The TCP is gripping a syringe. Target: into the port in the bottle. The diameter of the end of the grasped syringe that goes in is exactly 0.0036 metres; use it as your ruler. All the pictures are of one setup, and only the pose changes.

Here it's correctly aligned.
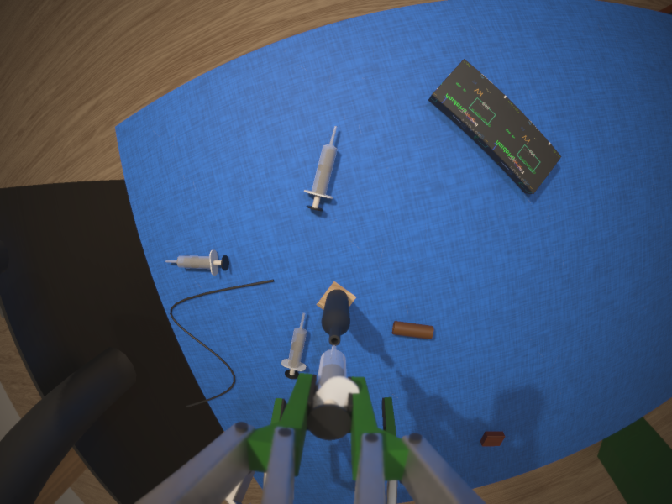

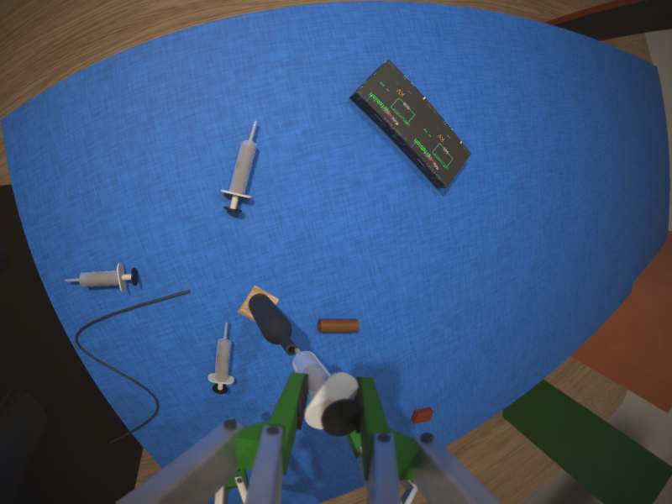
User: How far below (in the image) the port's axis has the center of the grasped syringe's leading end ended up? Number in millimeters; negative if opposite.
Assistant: -1
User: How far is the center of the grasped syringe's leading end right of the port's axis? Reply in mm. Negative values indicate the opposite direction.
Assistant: 3
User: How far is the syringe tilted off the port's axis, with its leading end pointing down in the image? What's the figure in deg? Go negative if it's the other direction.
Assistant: 2
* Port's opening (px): [291, 350]
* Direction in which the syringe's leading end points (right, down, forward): [-0.33, -0.04, 0.94]
